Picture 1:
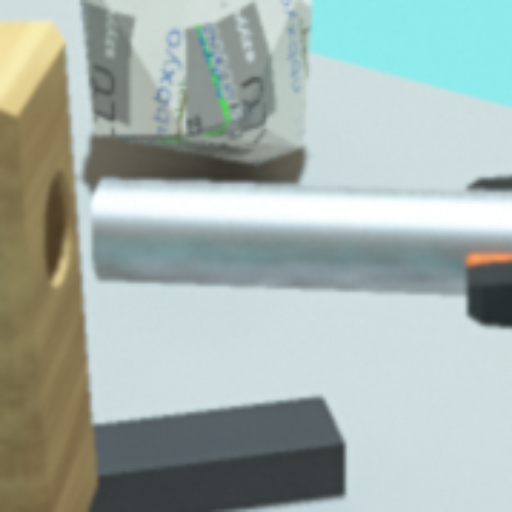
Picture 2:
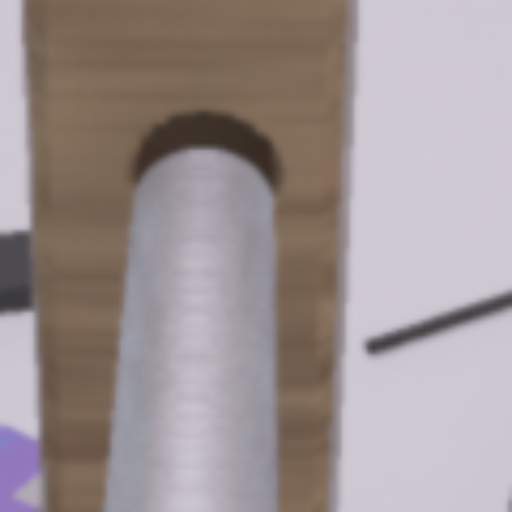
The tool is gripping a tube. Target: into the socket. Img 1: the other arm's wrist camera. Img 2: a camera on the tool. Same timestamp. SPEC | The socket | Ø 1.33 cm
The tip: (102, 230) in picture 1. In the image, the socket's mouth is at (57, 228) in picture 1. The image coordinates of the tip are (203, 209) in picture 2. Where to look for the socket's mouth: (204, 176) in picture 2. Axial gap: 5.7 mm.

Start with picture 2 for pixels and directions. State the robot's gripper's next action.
It's lined up and straight, so guide it straight in.
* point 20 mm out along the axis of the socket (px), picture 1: (214, 233)
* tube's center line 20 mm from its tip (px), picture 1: (259, 235)
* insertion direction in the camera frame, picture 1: [-0.99, -0.03, 0.16]
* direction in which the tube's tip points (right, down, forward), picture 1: [-0.99, -0.03, 0.17]
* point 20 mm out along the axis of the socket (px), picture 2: (201, 299)
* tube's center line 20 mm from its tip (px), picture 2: (198, 338)
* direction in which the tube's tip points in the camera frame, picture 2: [0.03, -0.47, 0.88]
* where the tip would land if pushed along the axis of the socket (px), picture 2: (204, 176)
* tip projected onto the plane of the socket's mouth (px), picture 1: (57, 228)
